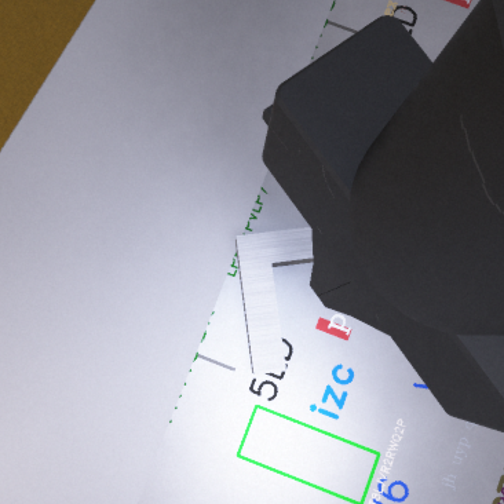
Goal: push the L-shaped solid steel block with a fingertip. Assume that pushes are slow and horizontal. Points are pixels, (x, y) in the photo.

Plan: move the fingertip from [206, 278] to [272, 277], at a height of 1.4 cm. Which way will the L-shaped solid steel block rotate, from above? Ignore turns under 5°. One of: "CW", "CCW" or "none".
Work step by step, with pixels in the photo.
In the photo, it goes mostly right.
The center of mass is at [284, 278].
The push's line passes through the center of mass.
Pushing right, through the center of mass, slides it with almost no turn.
Answer: none
